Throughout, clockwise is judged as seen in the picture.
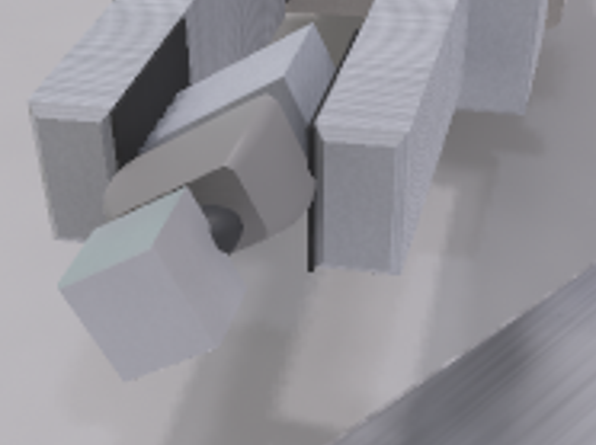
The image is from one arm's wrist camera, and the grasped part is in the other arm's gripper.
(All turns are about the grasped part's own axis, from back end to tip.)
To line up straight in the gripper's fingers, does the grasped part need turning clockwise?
yes
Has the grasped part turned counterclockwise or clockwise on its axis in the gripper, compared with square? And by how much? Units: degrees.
28.0° counterclockwise
